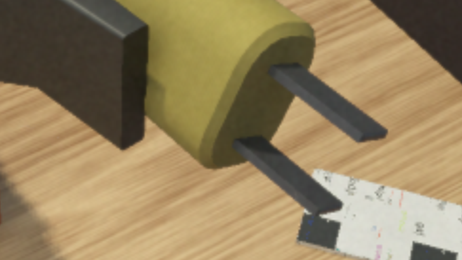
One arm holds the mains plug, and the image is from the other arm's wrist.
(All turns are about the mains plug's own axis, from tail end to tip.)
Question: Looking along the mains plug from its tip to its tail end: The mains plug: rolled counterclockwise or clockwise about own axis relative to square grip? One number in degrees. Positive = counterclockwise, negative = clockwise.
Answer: -25
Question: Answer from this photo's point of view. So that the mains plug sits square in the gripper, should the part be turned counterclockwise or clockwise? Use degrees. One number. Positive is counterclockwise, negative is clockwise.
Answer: 25
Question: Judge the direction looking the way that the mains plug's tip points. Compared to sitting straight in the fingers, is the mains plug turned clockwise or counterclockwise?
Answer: Counterclockwise
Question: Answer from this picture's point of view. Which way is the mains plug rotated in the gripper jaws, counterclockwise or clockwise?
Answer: Clockwise
